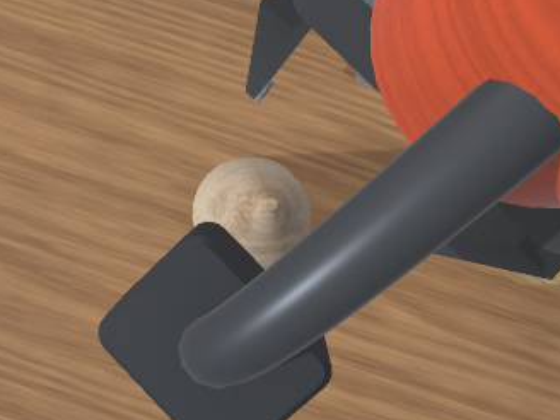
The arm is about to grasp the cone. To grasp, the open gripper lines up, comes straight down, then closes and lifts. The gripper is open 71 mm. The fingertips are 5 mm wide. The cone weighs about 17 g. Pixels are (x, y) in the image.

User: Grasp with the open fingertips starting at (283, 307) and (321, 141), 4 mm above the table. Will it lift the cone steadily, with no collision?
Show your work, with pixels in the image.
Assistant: Way in: clear.
The fingers overlap it by 8 mm from their tips.
They only catch its edge, so the first finger pushes it aside.
Answer: No
